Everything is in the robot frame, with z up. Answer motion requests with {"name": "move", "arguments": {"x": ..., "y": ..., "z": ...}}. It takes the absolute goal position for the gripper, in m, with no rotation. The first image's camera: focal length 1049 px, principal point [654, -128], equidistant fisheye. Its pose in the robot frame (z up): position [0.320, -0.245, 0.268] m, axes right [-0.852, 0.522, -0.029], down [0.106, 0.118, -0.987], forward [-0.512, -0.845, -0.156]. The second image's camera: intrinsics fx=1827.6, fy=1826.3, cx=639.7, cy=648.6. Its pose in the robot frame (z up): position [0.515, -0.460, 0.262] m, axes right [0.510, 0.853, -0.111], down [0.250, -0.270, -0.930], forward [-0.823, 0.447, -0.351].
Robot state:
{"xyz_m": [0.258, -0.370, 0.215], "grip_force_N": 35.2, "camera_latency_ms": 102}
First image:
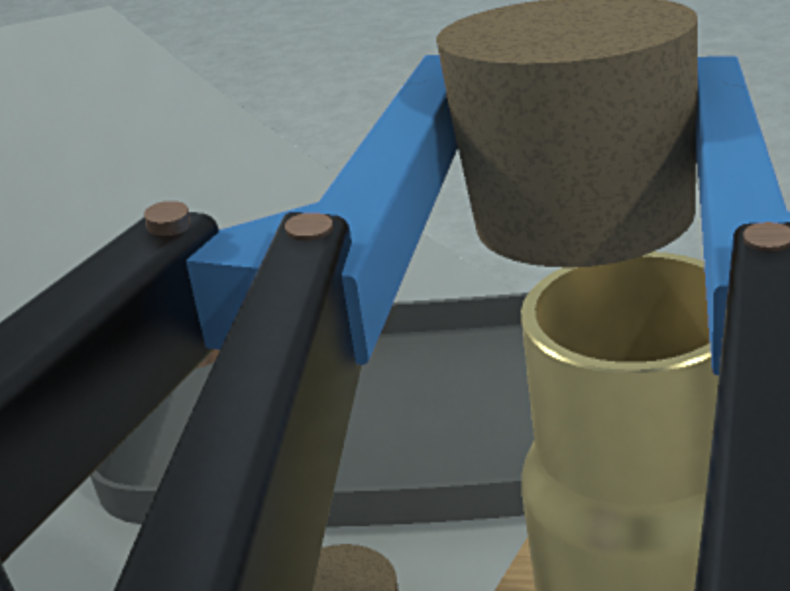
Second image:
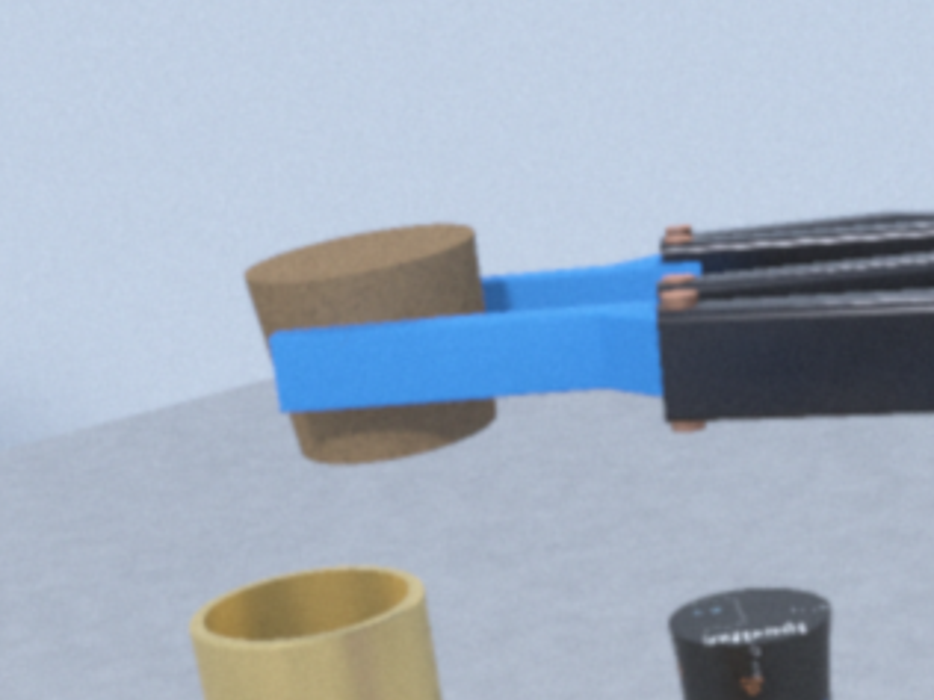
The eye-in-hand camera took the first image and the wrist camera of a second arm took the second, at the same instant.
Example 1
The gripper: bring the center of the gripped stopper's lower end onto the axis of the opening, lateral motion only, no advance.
{"name": "move", "arguments": {"x": 0.243, "y": -0.384, "z": 0.215}}
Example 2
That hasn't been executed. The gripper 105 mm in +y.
{"name": "move", "arguments": {"x": 0.258, "y": -0.265, "z": 0.215}}
